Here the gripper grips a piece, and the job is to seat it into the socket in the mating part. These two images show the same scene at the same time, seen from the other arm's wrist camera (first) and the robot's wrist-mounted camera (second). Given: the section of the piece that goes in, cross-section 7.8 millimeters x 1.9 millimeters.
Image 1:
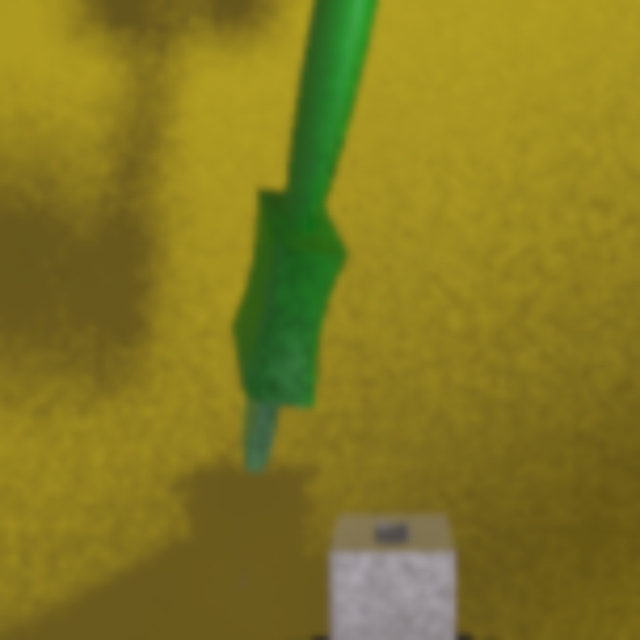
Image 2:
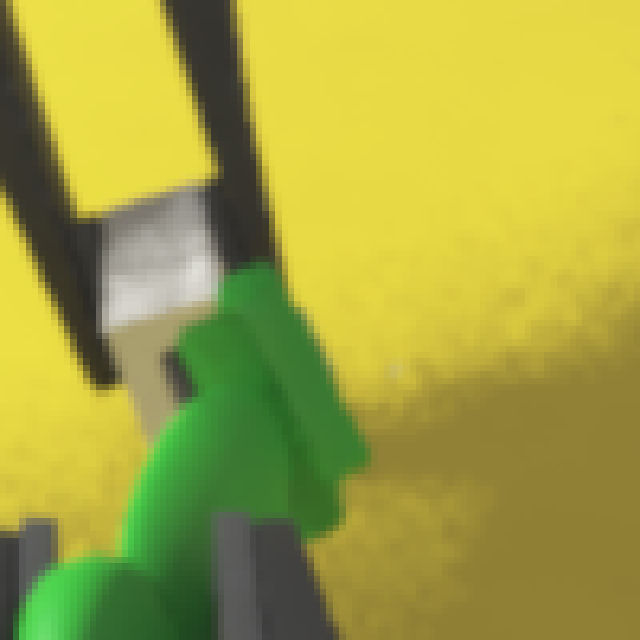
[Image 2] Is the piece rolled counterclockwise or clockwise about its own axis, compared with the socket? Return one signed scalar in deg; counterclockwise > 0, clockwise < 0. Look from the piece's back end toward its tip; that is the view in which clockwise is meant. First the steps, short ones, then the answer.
Across its tip, its midline runs from (294, 309) to (328, 375)
Matched to the socket, that would run from (301, 307) to (322, 377)
So it's rolled about 11° counterclockwise
So: 11
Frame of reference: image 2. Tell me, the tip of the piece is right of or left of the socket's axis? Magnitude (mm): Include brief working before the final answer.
Tip at (311, 342), socket at (190, 392)
Gap along the axis ≈ 7.2 mm
Pushed straight in, it lands at (301, 299)
Its miss has a component of 125.5 px right
Scale that way ≈ 12.32 px/mm
Offset = 125.5 / 12.32 = 10.2 mm
So: right, 10.2 mm
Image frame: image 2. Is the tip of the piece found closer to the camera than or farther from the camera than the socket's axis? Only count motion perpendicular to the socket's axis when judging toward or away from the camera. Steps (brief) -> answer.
Image 2: tip at (311, 342), socket at (190, 392)
Image 1: tip at (251, 456), socket at (392, 532)
Let g be the gap along the axis, d the offset away from image 2's camera, and s the offset to the right in image 2
s ≈ 10.2 mm
In image 2 it looks -2.8 mm out along the axis: 0.5 g + 0.87 d - 0.05 s = -2.8
In image 1 it looks 6.0 mm out along the axis: 0.98 g + 0.19 d + 0.03 s = 6.0
Solving: g = 7.1 mm, d = -6.7 mm
So: closer
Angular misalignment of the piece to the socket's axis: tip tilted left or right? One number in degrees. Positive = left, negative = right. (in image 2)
-15
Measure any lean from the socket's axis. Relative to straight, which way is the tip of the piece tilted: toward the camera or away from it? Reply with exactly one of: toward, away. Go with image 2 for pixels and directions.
away
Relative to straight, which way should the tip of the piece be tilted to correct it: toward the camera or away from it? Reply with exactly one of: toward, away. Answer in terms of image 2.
toward
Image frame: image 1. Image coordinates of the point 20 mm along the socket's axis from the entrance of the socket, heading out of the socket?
(390, 290)
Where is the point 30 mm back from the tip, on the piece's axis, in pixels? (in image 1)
(330, 75)
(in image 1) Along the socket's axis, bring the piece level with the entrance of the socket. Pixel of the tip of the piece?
(252, 546)
